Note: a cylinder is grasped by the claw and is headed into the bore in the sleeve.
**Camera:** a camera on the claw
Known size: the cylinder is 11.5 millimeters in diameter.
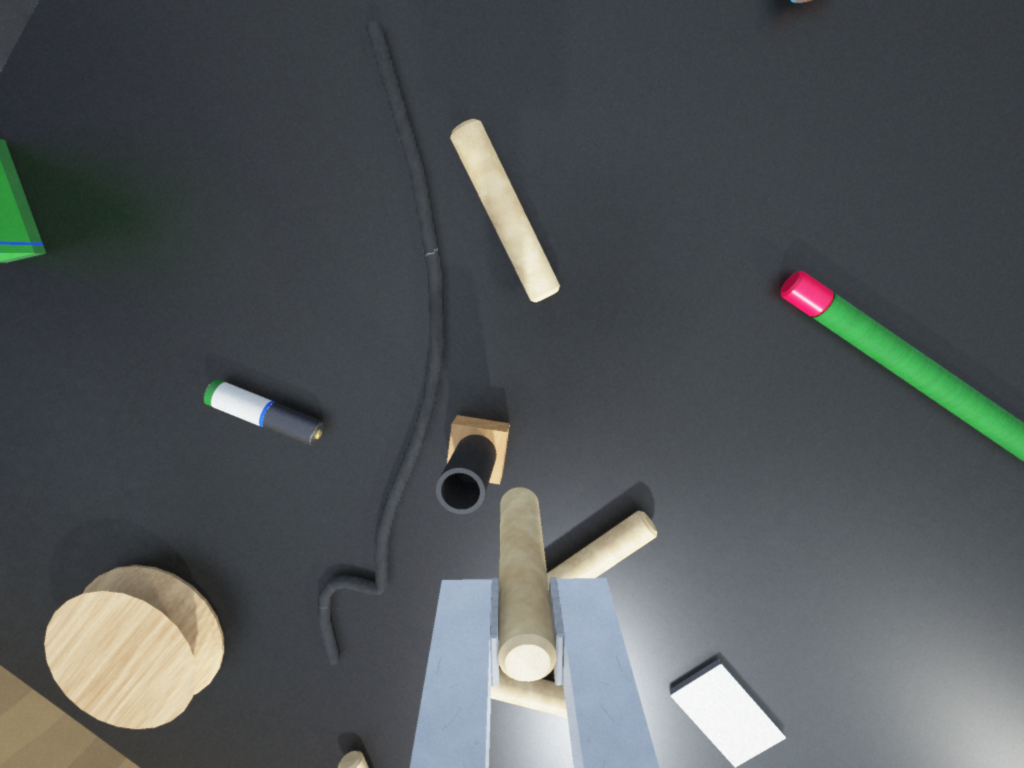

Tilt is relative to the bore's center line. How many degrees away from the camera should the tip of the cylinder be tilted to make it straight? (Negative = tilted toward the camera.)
2°
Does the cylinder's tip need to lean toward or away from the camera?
It needs to lean away from the camera.
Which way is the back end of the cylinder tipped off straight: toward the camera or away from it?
The back end is tipped away from the camera.
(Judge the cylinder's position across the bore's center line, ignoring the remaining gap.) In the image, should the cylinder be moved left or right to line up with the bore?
Left
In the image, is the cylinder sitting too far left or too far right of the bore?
Right
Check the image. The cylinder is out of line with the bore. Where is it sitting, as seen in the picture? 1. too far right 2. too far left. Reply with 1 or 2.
1
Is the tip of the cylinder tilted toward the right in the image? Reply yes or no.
no
